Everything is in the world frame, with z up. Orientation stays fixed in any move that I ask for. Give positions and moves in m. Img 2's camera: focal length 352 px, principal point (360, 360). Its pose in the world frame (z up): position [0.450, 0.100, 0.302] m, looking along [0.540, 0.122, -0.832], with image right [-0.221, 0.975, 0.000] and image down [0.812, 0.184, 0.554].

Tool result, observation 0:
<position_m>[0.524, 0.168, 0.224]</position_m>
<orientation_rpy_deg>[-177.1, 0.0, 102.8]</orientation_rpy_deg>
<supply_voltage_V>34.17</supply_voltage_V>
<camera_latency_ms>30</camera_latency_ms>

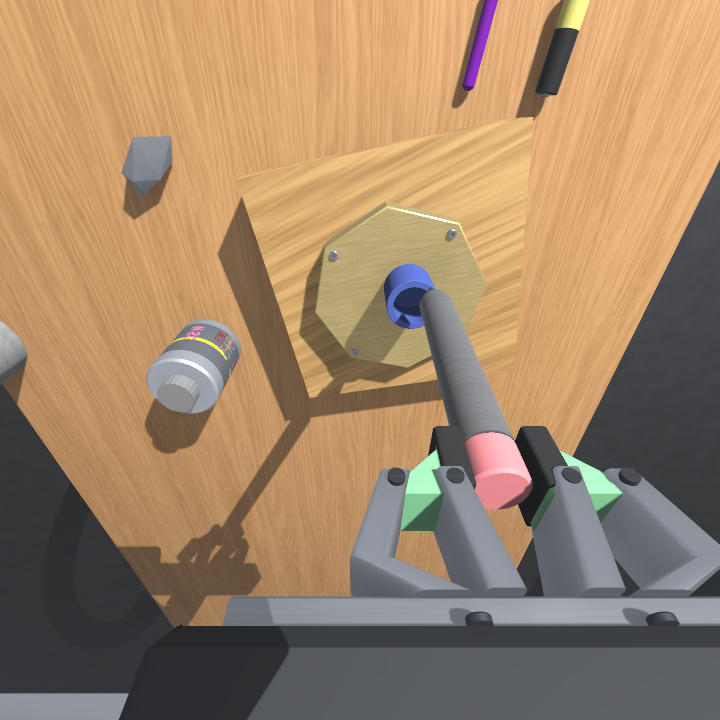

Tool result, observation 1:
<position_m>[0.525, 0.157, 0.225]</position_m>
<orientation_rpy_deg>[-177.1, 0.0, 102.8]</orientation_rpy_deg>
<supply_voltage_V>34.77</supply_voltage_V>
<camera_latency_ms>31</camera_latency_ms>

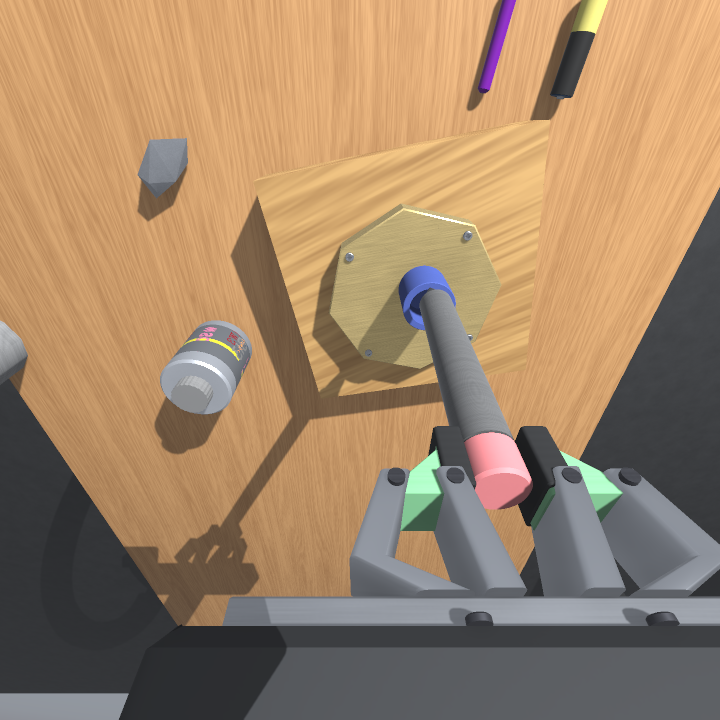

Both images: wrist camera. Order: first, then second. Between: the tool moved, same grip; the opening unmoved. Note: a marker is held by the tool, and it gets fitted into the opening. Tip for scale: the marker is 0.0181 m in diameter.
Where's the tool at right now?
[0.525, 0.157, 0.225]
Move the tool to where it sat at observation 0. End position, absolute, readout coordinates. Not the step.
[0.524, 0.168, 0.224]
